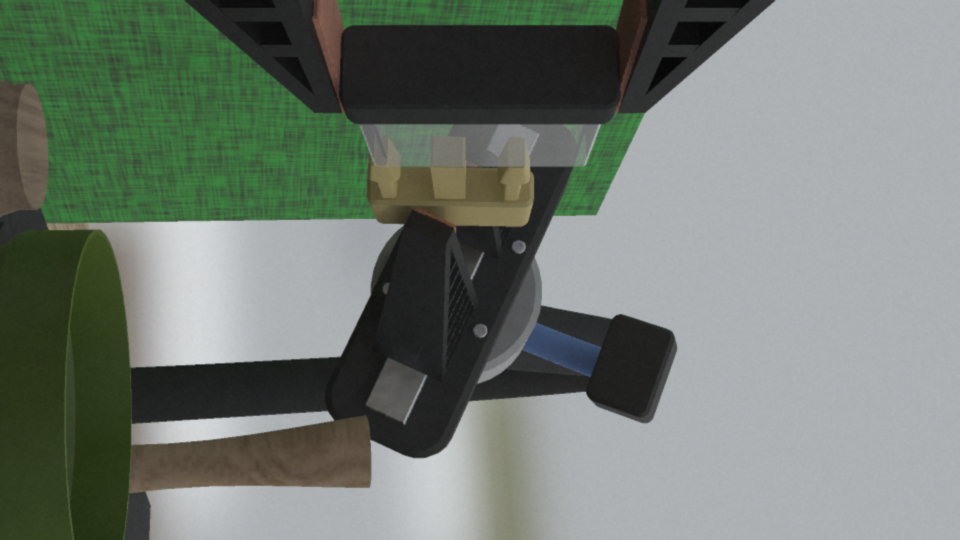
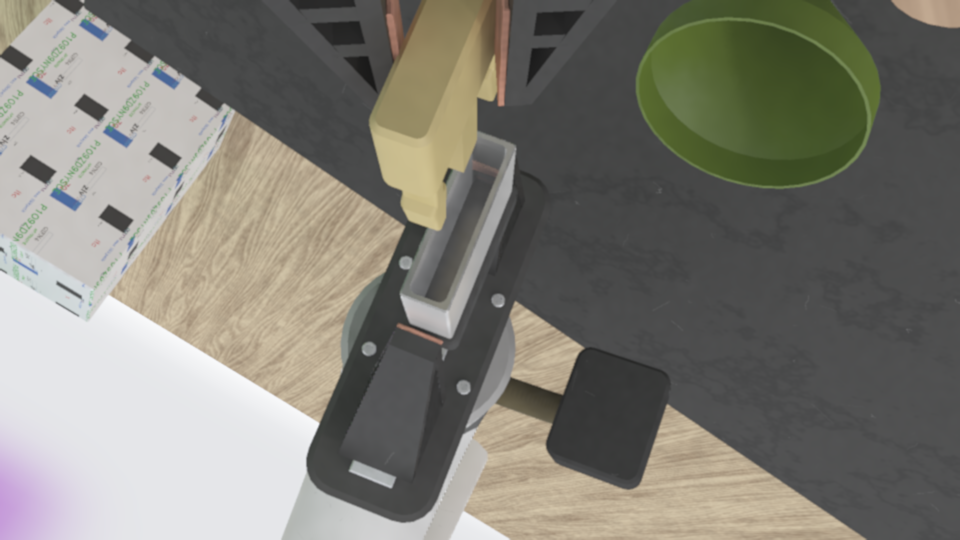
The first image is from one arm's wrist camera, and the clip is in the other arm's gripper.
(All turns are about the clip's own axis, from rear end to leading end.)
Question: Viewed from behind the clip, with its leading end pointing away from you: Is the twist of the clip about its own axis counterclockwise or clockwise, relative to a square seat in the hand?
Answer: Clockwise
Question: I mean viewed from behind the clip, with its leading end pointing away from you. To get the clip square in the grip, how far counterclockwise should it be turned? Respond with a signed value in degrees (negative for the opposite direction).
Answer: 23.6
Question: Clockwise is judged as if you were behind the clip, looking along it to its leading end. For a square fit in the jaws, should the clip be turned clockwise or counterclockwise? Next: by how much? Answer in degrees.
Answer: Counterclockwise, 23.6 degrees
